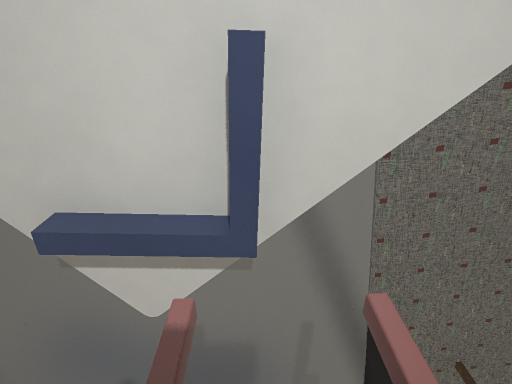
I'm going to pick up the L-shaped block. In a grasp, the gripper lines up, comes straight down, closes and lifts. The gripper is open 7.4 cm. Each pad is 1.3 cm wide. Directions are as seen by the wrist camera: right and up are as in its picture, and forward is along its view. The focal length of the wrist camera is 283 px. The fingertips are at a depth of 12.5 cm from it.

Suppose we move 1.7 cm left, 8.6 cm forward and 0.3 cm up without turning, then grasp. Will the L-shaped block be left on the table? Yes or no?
Yes
